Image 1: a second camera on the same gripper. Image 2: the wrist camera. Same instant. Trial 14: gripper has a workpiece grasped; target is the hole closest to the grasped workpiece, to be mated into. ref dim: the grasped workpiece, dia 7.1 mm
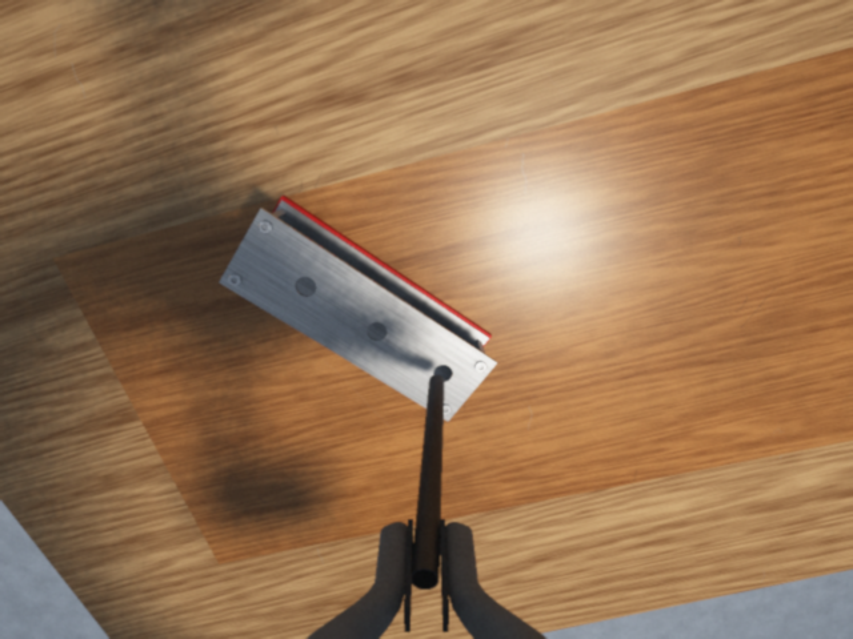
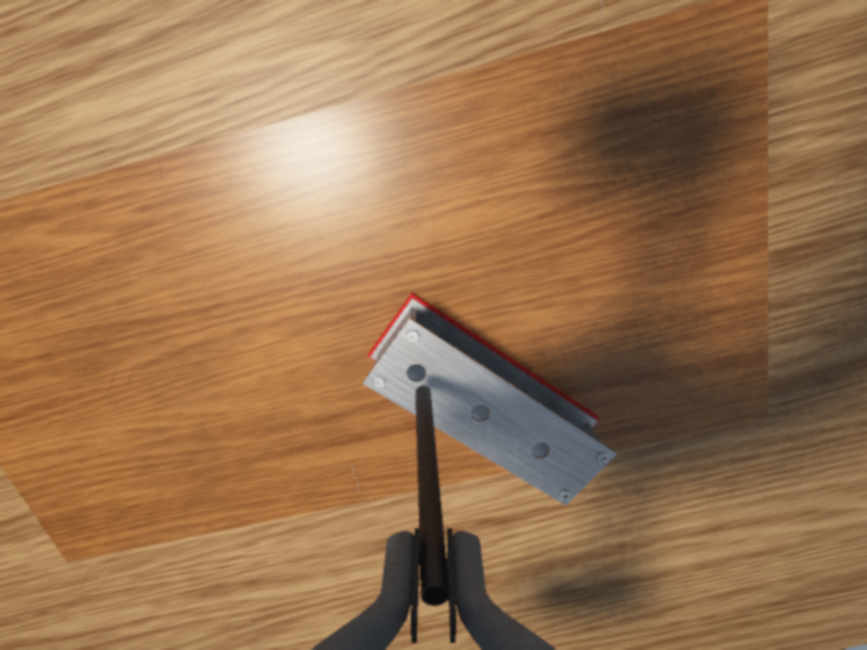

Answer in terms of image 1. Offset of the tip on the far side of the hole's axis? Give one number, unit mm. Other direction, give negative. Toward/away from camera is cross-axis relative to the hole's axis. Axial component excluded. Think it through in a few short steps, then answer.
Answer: Image 1: tip at [436, 381], hole at [443, 373]
Image 2: tip at [423, 392], hole at [416, 372]
Let g be the gap along the axis, d the offset away from image 1's camera, and s the offset to the right in image 1
s ≈ -3.2 mm
In image 1 it looks 3.4 mm out along the axis: 0.46 g + 0.89 d + 0.01 s = 3.4
In image 2 it looks 8.3 mm out along the axis: 0.45 g - 0.89 d + 0.13 s = 8.3
Solving: g = 13.3 mm, d = -3.0 mm
=> -3.0

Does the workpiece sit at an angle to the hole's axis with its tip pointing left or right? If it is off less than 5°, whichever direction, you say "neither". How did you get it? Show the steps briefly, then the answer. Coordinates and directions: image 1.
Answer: Tip at [436, 381]
50 mm back along its center line: [432, 450]
If it were straight, that would be at [439, 450]
The difference has a component of 7.2 px left
At about 2.89 px/mm, that's 7.2 / 2.89 = 2.5 mm
Its tail end leans asin(2.5 / 50) = 3° that way, so its tip points right
=> neither

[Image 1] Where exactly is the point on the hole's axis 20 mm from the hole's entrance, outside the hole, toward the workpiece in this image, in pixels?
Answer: [444, 394]

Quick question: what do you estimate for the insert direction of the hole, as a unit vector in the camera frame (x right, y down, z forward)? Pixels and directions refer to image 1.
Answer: [0.00, -0.35, 0.94]

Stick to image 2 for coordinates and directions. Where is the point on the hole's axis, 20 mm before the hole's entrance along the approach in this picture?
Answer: [414, 393]

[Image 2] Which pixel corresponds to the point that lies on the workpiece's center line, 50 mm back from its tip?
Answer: [427, 463]

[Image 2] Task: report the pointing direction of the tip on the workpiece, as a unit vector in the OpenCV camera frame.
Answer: [-0.05, -0.35, 0.93]

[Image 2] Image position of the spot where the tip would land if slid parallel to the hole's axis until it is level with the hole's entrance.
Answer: [423, 378]

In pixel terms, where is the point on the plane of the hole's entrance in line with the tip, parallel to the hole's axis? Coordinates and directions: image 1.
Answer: [436, 368]
